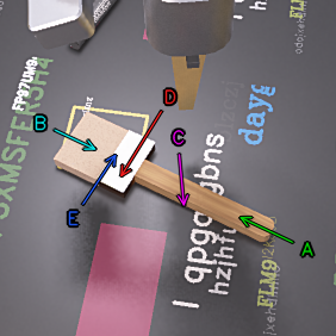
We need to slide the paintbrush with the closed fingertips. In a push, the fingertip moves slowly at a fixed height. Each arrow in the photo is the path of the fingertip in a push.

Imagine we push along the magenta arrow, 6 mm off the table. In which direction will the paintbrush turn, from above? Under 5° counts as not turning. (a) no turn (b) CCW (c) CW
c

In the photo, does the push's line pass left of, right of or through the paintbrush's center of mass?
Right of it

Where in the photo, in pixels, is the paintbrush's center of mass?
(142, 171)

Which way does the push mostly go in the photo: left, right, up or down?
down

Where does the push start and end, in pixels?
From (179, 154) to (183, 204)
